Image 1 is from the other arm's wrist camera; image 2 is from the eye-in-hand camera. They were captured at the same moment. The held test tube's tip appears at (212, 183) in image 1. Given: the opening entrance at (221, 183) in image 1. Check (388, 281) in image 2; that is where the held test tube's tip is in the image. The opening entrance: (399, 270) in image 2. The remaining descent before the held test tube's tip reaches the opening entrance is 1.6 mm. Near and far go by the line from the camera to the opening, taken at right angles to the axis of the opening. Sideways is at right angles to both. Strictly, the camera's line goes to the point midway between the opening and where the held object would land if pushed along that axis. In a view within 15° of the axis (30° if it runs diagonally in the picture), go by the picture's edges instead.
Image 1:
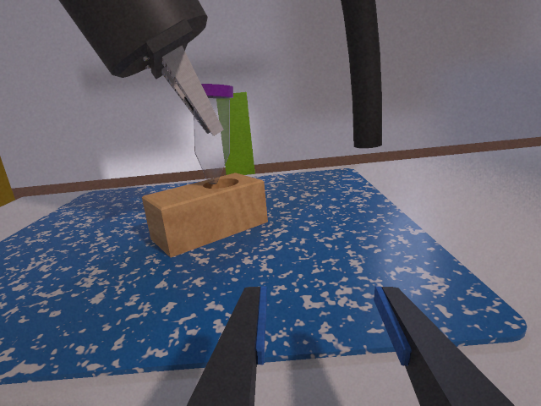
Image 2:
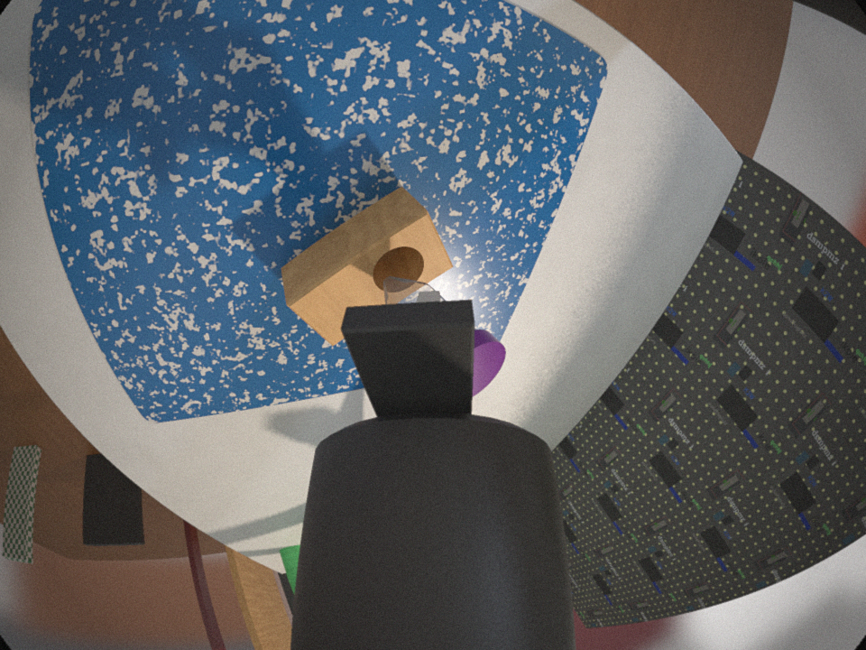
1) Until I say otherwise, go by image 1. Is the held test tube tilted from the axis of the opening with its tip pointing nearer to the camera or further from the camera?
nearer
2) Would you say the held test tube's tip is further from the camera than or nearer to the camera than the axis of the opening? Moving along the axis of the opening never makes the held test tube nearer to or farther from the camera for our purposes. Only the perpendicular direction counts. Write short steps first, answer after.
Image 1: tip at (212, 183), opening at (221, 183)
Image 2: tip at (388, 281), opening at (399, 270)
Let g be the gap along the axis, d the offset away from image 1's camera, and s the offset to the right in image 1
s ≈ -5.4 mm
In image 1 it looks 0.6 mm out along the axis: 0.97 g + 0.25 d = 0.6
In image 2 it looks 1.8 mm out along the axis: 0.64 g - 0.69 d + 0.34 s = 1.8
Solving: g = 1.6 mm, d = -3.8 mm
Final answer: nearer
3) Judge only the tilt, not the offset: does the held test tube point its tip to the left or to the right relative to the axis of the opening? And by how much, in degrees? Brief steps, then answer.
Tip at (212, 183)
50 mm back along its center line: (211, 104)
If it were straight, that would be at (201, 105)
The difference has a component of 10.3 px to the right
At about 1.63 px/mm, that's 10.3 / 1.63 = 6.3 mm
Its tail end leans asin(6.3 / 50) = 7° that way, so its tip points to the left
Final answer: 7° left
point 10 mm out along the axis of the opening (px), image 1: (219, 168)
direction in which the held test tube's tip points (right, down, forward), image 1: [-0.02, 0.97, 0.23]
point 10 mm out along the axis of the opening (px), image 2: (407, 283)
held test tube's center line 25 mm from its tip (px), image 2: (417, 313)
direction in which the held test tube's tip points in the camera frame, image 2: [-0.54, -0.57, 0.62]
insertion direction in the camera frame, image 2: [-0.42, -0.65, 0.63]
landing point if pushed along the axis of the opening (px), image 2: (387, 279)
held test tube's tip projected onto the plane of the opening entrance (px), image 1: (213, 185)
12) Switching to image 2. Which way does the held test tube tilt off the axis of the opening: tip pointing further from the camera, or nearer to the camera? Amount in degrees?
0°
